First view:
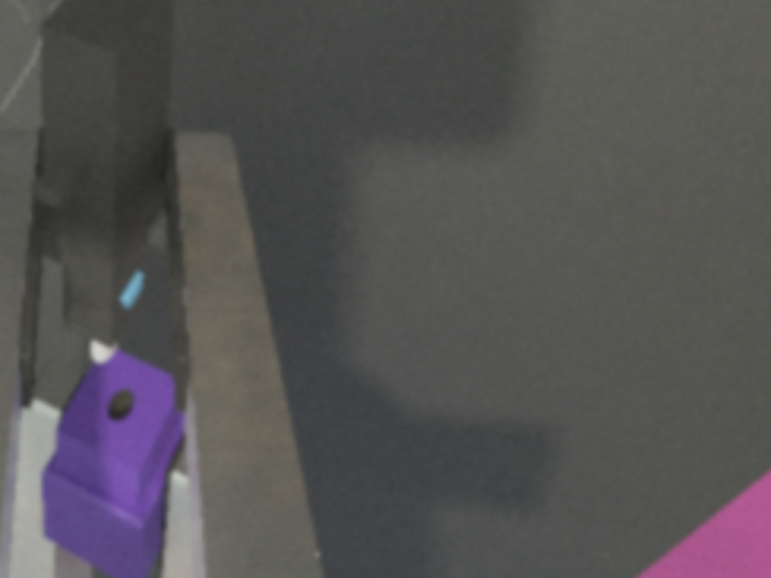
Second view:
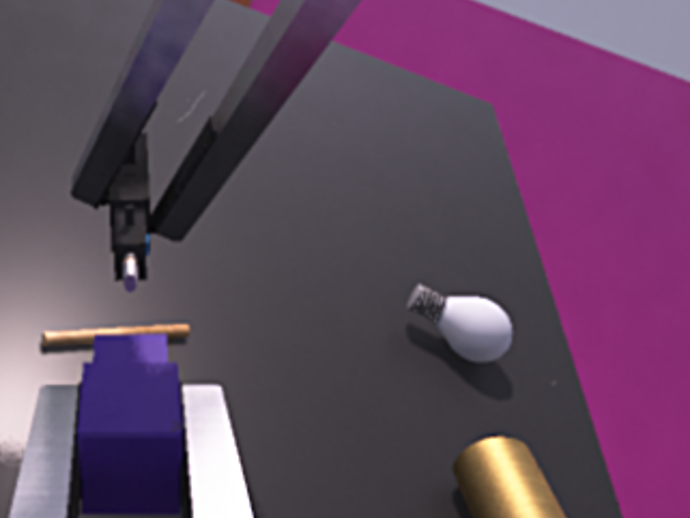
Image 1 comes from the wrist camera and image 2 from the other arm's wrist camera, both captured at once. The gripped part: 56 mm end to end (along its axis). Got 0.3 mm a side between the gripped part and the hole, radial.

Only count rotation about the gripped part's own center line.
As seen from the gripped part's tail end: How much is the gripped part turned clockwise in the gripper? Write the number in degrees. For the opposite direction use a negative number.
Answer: 28
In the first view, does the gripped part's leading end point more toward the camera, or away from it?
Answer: Away
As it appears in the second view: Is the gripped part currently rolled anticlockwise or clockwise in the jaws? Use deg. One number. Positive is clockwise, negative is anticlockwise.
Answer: -28
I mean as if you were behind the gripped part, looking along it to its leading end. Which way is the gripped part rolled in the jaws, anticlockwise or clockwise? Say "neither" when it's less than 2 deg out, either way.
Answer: Clockwise
